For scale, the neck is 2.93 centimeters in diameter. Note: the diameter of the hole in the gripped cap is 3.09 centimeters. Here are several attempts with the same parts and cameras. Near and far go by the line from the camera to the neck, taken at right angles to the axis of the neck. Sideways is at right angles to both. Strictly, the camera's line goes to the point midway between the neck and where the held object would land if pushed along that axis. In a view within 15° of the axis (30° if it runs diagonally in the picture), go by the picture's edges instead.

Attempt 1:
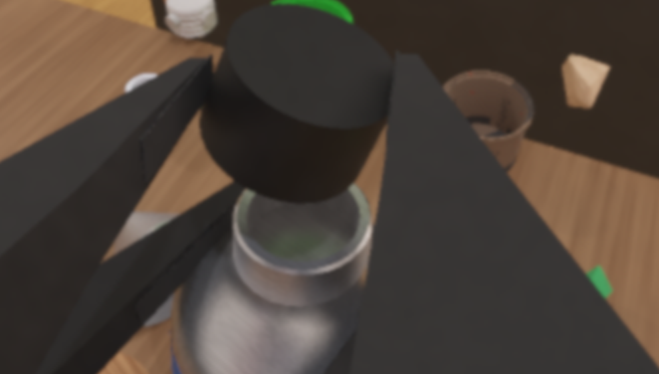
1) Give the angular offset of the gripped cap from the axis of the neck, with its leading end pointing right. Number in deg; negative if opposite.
-16
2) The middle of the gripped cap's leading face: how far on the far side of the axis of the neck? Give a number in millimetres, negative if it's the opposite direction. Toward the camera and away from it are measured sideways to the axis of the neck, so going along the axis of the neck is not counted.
6.1
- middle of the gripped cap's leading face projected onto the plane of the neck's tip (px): (281, 191)
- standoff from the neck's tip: 16.4 mm

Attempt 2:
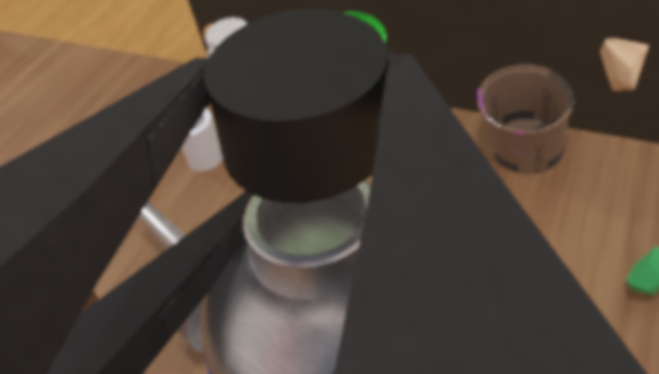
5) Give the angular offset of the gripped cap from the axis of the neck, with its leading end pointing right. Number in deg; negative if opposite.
1
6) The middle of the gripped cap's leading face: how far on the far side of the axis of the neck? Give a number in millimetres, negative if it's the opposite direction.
1.7
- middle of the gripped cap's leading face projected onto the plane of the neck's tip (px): (316, 203)
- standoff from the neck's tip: 18.4 mm

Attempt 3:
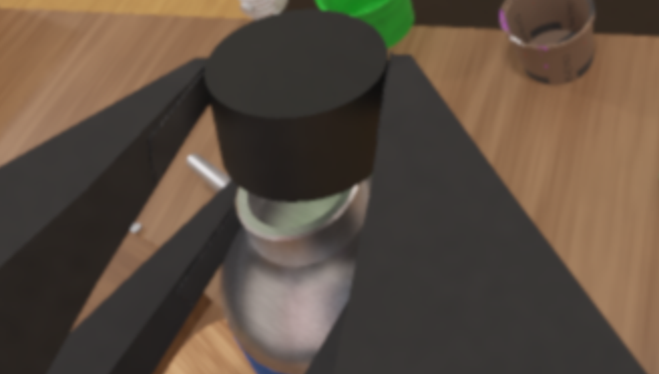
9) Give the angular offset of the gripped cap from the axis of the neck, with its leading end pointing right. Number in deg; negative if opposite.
-11
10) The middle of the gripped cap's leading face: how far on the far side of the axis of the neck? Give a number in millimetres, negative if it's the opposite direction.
-8.6
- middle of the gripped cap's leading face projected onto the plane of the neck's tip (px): (331, 198)
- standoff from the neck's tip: 19.7 mm

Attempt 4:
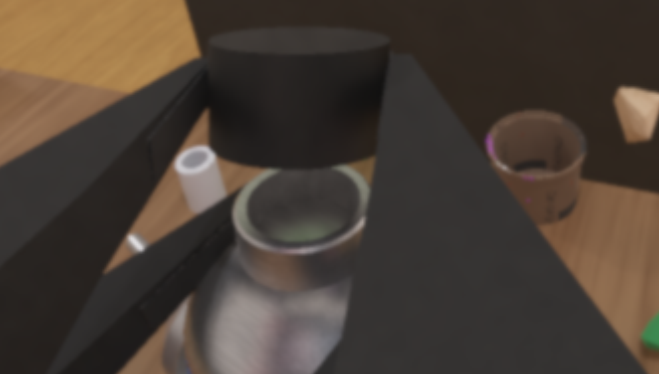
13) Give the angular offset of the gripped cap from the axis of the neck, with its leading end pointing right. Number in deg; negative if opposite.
-5
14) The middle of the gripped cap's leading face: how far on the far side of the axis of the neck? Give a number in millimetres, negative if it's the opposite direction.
-2.0
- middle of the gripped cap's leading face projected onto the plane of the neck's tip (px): (305, 206)
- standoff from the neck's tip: 16.0 mm

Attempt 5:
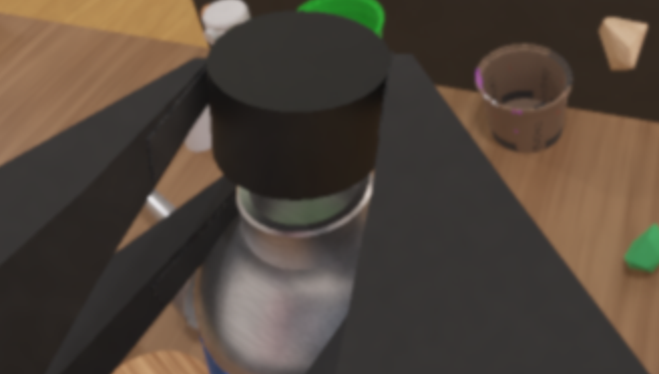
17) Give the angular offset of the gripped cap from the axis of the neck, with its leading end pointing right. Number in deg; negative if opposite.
-6
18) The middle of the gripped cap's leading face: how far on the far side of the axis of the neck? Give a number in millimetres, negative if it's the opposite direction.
0.1
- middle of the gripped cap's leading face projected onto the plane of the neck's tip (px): (305, 180)
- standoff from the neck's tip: 11.4 mm

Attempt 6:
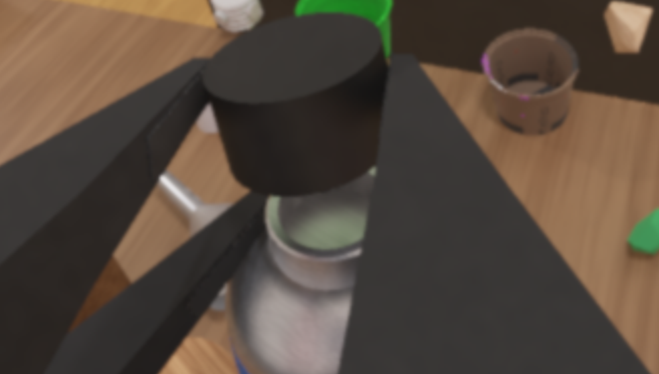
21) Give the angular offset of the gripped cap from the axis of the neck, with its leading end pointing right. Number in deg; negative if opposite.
5
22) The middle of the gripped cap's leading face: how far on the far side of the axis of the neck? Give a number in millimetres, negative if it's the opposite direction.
-1.9
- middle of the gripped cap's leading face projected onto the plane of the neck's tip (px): (324, 211)
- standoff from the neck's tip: 21.5 mm

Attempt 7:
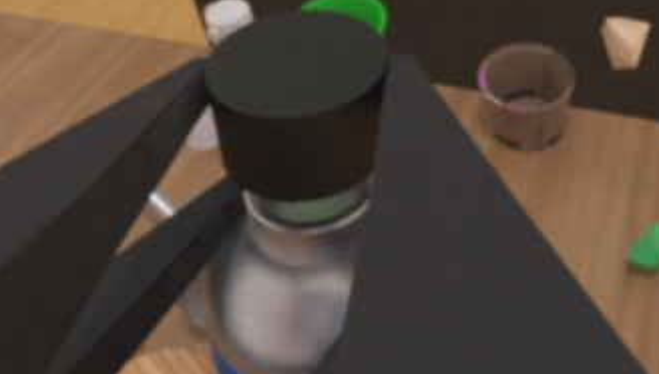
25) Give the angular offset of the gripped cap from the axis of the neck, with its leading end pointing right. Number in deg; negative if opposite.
0
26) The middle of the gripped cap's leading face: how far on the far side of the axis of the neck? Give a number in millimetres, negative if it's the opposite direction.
0.0
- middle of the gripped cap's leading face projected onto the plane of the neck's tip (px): (312, 177)
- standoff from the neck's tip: 11.0 mm

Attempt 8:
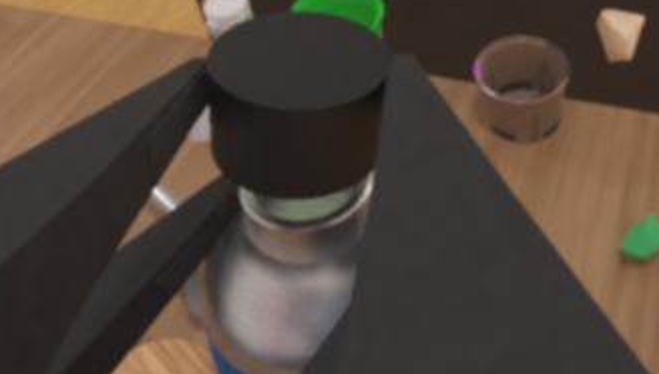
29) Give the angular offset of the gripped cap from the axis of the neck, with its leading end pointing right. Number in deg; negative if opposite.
-7
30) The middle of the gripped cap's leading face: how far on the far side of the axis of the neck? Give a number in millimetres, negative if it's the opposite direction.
-3.2
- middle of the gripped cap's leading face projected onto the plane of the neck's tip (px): (305, 187)
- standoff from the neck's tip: 13.8 mm
